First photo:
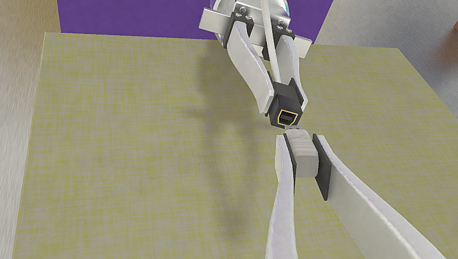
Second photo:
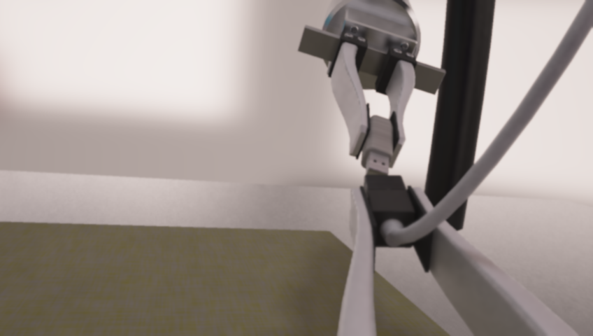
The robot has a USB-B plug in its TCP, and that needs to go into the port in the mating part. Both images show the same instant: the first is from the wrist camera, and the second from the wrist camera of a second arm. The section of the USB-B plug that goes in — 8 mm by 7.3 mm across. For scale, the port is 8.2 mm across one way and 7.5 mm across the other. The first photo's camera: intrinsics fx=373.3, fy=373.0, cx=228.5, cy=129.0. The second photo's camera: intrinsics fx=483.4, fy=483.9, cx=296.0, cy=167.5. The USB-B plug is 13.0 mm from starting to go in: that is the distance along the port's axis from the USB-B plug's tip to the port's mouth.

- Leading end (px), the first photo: (292, 132)
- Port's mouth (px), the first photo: (286, 118)
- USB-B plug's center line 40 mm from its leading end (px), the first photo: (304, 163)
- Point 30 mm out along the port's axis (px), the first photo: (294, 151)
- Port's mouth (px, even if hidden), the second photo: (382, 191)
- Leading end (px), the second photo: (375, 177)
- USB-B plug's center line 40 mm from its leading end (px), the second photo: (378, 128)
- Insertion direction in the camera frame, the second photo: [-0.06, 0.36, -0.93]
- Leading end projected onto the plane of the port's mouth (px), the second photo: (378, 191)
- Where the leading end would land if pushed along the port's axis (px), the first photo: (288, 119)

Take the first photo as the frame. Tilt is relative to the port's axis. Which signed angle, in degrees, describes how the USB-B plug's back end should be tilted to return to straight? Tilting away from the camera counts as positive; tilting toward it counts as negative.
+14°

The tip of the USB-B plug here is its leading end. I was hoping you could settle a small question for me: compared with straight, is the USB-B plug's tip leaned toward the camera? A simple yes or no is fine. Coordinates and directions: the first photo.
No

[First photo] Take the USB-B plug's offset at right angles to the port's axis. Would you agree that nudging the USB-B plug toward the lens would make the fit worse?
No

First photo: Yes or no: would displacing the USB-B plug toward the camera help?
Yes

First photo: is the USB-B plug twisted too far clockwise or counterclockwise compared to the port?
counterclockwise

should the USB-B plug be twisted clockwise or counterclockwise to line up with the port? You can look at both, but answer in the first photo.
clockwise
